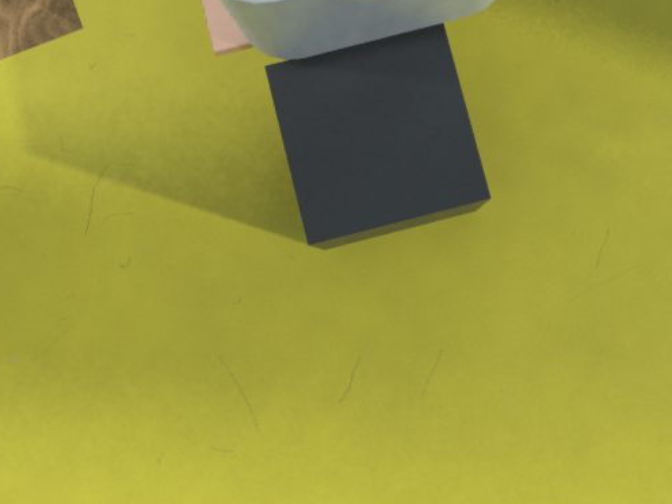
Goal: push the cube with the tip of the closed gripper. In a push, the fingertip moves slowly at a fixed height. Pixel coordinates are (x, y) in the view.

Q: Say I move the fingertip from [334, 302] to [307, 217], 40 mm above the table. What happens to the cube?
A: It slides, and turns clockwise by about 10° (seen from above).
